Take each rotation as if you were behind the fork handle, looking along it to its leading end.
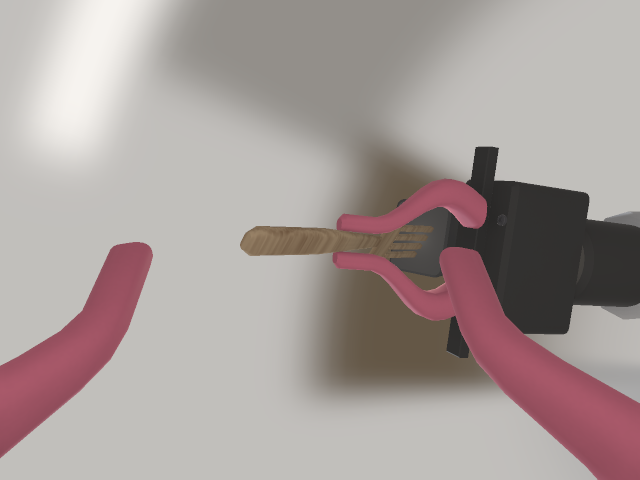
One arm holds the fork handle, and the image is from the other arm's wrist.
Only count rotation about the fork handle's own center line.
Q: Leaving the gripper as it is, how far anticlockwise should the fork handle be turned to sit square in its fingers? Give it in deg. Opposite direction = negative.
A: -30

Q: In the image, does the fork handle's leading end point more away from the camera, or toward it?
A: Toward

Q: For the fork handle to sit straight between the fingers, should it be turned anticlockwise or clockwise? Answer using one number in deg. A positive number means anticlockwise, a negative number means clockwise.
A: -30
